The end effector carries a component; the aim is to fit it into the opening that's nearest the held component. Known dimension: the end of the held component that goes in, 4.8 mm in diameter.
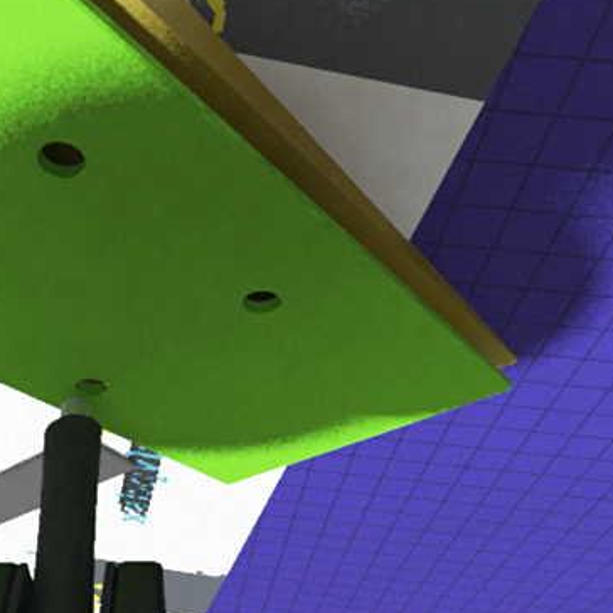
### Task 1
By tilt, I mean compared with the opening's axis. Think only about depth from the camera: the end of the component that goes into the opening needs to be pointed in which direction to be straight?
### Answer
Toward the camera
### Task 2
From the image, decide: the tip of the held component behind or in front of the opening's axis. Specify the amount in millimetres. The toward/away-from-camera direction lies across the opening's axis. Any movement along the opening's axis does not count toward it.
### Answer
2.8 mm behind
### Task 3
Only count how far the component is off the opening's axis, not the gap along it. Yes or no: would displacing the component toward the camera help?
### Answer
Yes
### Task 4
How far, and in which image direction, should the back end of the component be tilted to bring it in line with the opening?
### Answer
5.1° to the left
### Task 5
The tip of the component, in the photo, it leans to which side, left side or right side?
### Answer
left
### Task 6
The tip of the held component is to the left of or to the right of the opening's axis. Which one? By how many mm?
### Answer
2.2 mm left
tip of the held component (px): (75,406)
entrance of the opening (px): (91,387)
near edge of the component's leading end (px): (76,396)
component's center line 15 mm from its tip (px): (69,491)
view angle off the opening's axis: 63.2 degrees
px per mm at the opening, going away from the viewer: 2.9
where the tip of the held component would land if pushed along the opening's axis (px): (77,393)
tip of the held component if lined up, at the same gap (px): (89,400)
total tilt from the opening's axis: 15.2 degrees
